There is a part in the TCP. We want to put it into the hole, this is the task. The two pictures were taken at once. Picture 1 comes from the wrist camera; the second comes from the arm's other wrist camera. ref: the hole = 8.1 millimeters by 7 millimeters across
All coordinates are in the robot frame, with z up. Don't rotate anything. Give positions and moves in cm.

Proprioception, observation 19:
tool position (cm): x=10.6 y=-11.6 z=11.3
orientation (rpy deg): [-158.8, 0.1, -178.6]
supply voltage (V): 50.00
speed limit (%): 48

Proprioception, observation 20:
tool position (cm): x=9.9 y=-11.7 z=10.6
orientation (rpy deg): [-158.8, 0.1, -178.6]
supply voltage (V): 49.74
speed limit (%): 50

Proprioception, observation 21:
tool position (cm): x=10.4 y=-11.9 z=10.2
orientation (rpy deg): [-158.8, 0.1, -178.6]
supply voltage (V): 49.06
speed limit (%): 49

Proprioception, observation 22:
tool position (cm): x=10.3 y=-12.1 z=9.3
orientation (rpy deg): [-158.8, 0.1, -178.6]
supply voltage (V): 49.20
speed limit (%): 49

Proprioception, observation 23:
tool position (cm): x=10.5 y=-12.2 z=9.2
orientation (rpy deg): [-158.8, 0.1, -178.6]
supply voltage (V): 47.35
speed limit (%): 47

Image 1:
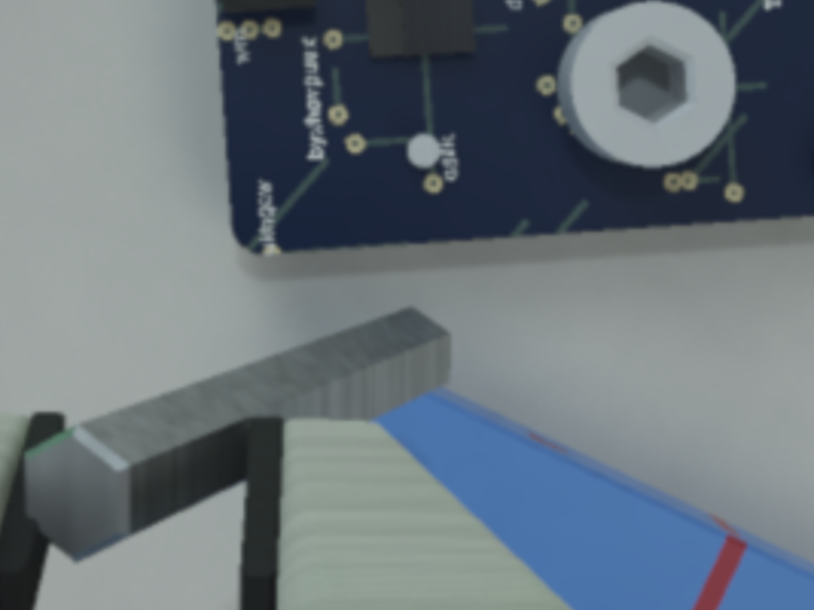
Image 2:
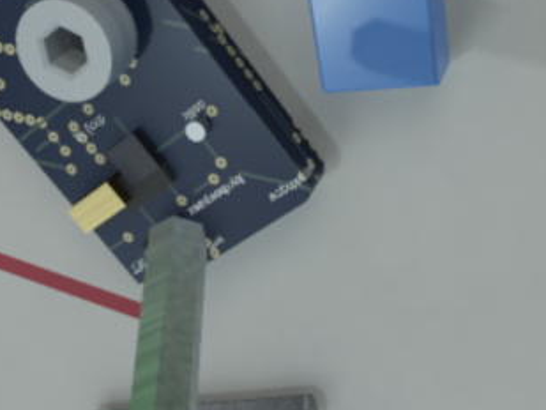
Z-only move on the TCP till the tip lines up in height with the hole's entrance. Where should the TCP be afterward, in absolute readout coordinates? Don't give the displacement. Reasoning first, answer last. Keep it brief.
Now at x=10.5 y=-12.2 z=9.2
Move by x=0.0 y=0.0 z=-3.7
x: 10.5 + 0.0 = 10.5
y: -12.2 + 0.0 = -12.2
z: 9.2 - 3.7 = 5.5
Final answer: x=10.5 y=-12.2 z=5.5
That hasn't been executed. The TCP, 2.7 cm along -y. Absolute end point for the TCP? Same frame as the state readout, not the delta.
x=10.5 y=-14.9 z=9.2
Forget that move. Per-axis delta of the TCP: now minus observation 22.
x=0.2 y=-0.1 z=-0.1
